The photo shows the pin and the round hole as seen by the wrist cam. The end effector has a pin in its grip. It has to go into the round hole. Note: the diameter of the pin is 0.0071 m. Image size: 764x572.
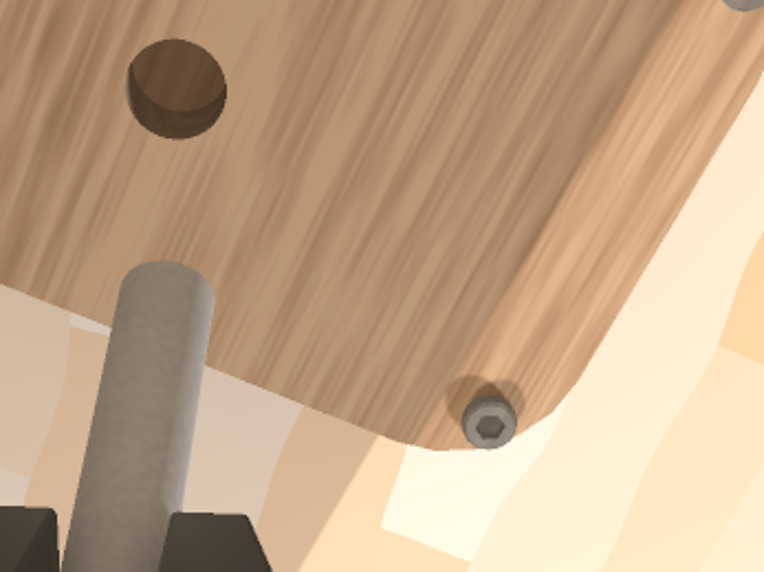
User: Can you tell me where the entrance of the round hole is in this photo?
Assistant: [175, 90]

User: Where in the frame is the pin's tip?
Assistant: [167, 292]

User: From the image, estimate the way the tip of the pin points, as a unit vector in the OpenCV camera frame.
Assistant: [0.06, -0.77, 0.64]

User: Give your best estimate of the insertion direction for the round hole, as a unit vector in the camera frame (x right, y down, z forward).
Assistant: [-0.02, -0.54, 0.84]

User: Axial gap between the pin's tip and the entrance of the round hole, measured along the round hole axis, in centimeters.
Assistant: 1.63 cm

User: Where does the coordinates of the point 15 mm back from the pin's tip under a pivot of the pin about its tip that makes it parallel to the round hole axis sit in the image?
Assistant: [153, 384]

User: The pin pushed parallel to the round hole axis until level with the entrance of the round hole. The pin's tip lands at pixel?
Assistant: [180, 212]

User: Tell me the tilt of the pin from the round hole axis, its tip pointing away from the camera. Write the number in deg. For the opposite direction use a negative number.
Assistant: -18

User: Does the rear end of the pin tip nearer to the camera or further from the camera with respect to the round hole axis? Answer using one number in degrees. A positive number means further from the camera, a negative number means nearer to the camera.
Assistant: 18

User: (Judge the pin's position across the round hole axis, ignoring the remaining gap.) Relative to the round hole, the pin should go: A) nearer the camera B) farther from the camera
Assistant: A

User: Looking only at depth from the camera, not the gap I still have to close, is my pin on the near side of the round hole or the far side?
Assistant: It's on the far side.

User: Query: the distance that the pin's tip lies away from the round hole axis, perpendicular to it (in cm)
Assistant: 1.04
